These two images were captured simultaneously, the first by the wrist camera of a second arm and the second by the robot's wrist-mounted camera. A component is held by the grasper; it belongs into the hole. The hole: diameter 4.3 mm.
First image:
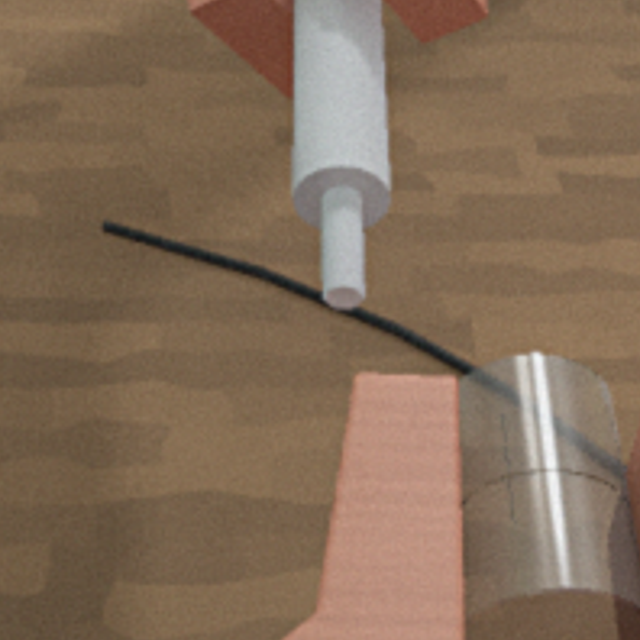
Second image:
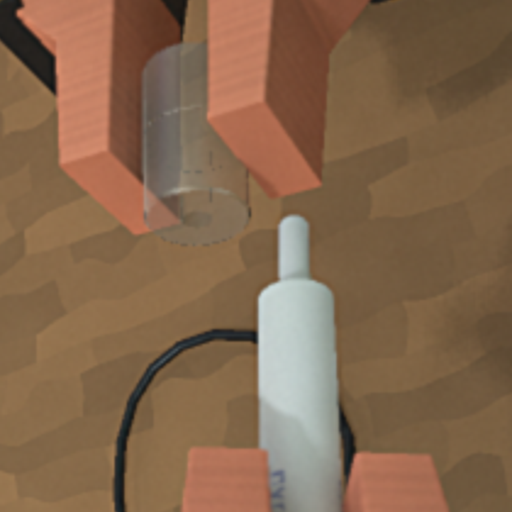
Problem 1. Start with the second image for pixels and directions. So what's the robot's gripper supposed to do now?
Tilt the component's back end 7° away from the viewer, pivoting on its tip. Move the component 0.0129 m to the left and 0.0113 m away from the viewer. Then push it straight in.

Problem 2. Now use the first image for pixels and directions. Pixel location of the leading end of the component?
(343, 298)

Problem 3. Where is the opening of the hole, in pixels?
(526, 410)

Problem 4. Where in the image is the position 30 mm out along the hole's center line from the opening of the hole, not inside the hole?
(500, 193)

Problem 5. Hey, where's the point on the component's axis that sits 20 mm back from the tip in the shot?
(340, 137)

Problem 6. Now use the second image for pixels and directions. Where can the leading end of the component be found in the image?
(293, 223)

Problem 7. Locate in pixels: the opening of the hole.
(197, 219)

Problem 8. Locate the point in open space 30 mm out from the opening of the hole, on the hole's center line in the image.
(203, 417)

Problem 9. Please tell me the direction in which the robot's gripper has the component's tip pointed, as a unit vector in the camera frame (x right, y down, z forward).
[0.02, -0.91, 0.40]

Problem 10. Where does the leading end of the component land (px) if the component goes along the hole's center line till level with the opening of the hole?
(290, 166)

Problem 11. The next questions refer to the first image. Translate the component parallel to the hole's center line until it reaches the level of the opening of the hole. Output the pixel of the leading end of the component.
(343, 367)
